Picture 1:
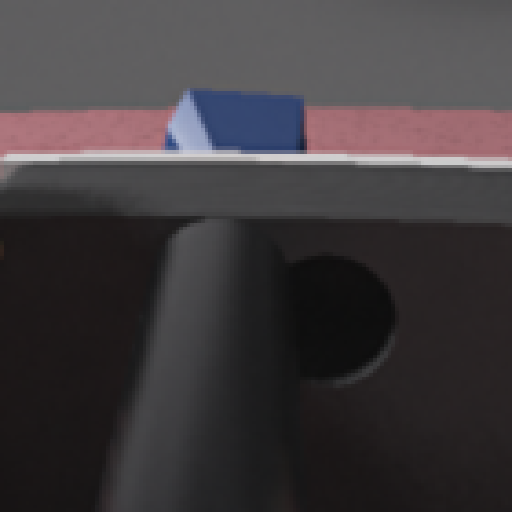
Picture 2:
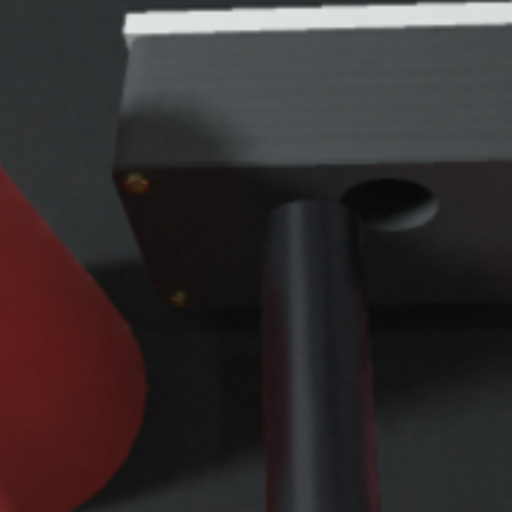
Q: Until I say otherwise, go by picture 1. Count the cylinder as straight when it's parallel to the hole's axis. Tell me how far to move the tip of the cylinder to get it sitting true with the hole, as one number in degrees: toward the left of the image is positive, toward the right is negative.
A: -4°
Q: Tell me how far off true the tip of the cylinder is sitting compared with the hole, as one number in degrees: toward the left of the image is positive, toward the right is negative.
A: 4°
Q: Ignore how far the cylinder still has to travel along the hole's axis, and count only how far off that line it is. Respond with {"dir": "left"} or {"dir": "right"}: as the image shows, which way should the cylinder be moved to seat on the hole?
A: {"dir": "right"}
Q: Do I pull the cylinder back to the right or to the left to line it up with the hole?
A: right
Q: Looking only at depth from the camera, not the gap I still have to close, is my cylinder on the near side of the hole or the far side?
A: It's on the near side.
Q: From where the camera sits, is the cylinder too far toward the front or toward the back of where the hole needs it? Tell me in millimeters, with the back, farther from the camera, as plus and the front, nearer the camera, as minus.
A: -5.3 mm
